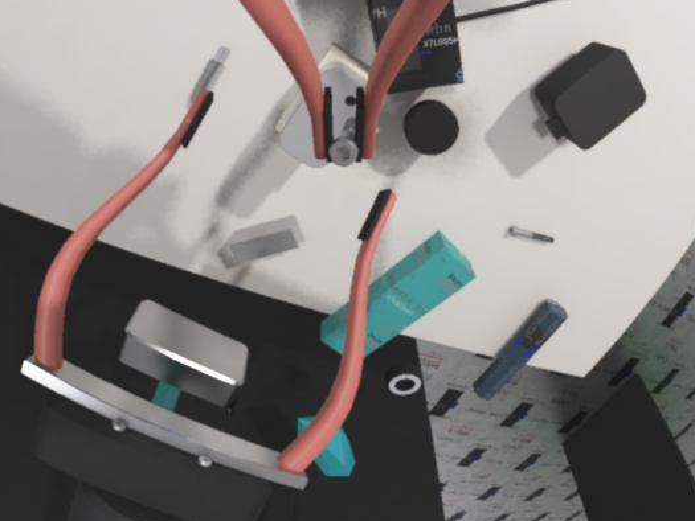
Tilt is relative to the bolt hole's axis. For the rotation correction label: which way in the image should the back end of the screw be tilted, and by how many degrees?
Right, 5°

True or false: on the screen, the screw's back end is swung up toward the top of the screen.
True

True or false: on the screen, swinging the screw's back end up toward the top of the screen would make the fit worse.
True

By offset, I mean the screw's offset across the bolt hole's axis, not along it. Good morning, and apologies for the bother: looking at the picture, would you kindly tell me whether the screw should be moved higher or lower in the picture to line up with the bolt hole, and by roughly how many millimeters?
Lower, by 1.9 mm

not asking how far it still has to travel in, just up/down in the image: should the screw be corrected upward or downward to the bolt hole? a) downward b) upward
a

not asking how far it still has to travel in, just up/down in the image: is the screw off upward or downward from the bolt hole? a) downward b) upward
b
